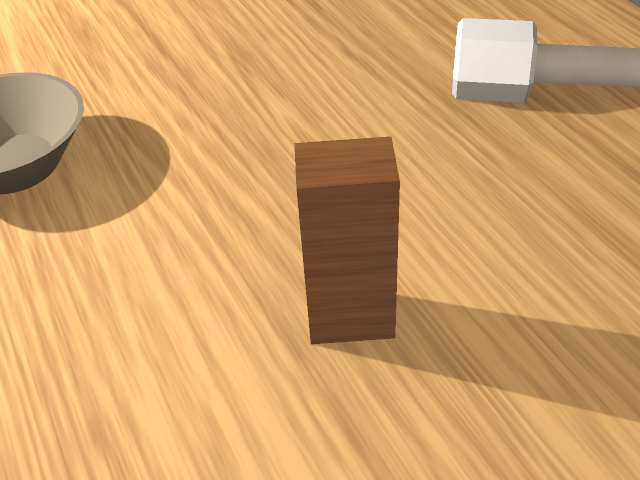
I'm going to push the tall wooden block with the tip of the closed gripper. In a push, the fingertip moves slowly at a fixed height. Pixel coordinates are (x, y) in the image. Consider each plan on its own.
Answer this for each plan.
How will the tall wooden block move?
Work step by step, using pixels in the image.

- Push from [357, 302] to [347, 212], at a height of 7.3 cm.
Center of mass: [348, 247]
The push is 7.3 cm up, and the edge of the base is 1.5 cm past the center of mass.
Tipping takes table friction over about 0.2, and most tables have more.
Answer: It starts to tip over.

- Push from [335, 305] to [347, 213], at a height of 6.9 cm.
Center of mass: [348, 247]
The push is 6.9 cm up, and the edge of the base is 1.5 cm past the center of mass.
Tipping takes table friction over about 0.2, and most tables have more.
Answer: It starts to tip over.
